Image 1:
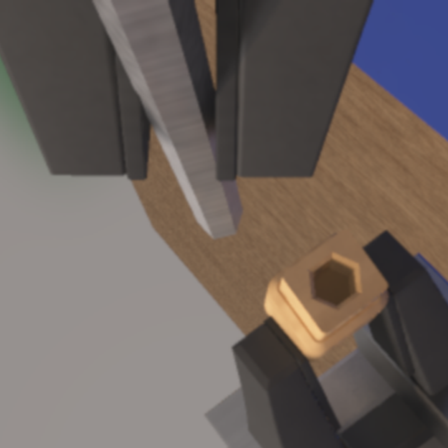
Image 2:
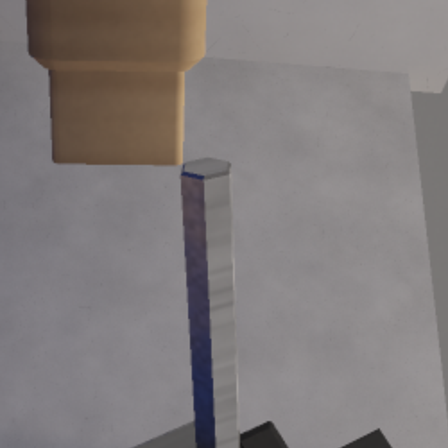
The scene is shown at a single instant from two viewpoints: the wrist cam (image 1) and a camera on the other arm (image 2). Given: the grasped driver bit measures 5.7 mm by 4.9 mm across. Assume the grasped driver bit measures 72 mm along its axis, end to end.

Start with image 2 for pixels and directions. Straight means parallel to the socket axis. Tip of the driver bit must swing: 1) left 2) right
2

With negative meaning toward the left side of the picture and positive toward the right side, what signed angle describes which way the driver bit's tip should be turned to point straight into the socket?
+4.4°

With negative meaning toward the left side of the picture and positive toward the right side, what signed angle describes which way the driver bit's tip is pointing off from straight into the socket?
-4.4°

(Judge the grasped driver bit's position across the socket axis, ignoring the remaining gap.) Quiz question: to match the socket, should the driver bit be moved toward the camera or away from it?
Toward it

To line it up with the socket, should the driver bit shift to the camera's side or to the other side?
the camera's side

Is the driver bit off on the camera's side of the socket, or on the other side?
the other side

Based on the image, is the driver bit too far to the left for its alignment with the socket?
No

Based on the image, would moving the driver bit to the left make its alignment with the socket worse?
No
